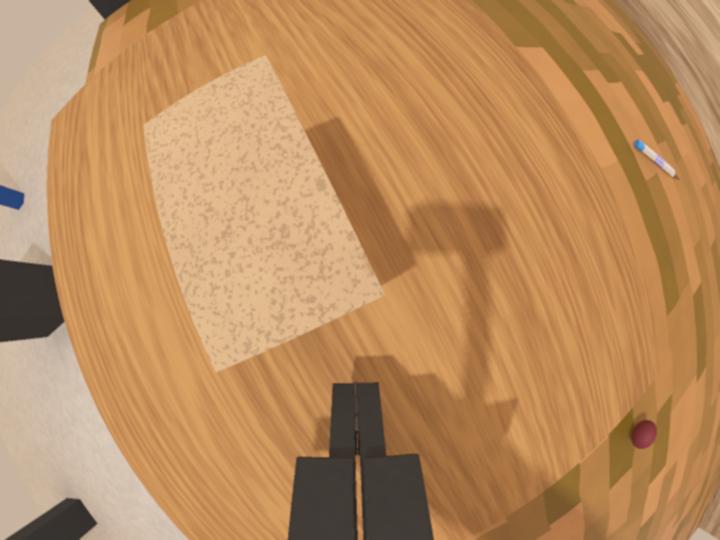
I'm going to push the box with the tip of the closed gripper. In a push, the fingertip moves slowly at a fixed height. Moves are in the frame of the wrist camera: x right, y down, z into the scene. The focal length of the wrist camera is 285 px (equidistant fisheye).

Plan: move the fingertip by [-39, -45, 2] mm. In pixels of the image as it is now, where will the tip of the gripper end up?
[270, 300]

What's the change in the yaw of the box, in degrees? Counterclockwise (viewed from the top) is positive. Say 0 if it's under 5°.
-17

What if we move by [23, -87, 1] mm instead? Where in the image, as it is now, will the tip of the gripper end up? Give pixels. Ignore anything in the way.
[407, 207]
